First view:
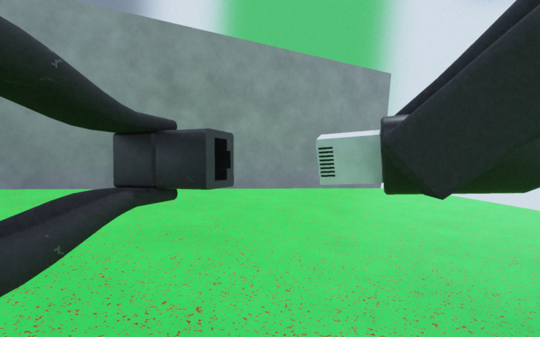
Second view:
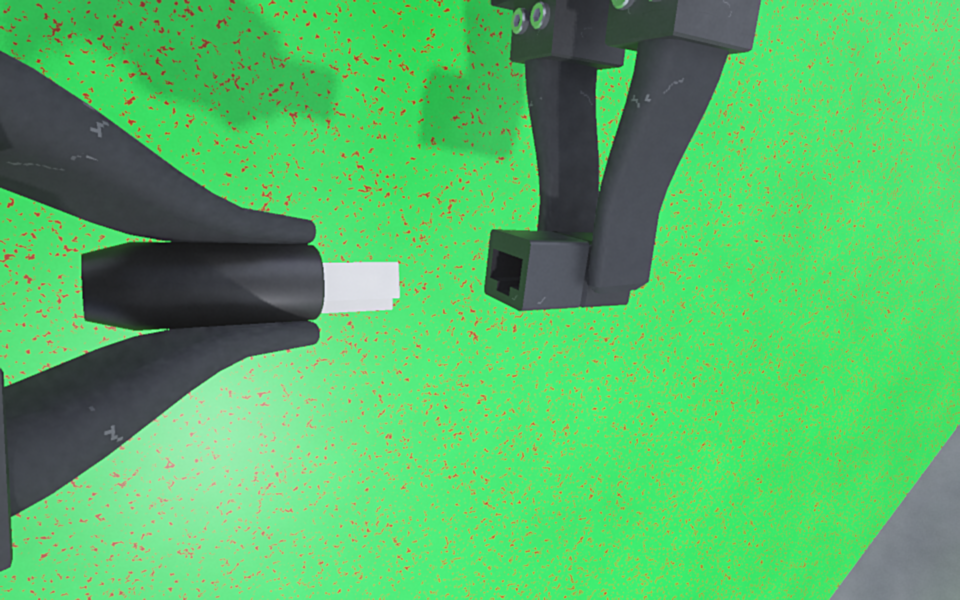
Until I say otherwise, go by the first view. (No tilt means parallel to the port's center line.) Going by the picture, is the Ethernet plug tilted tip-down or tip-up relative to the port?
tip-down
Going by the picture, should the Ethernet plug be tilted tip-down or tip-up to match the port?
tip-up
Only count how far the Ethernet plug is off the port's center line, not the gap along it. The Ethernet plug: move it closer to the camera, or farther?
Closer
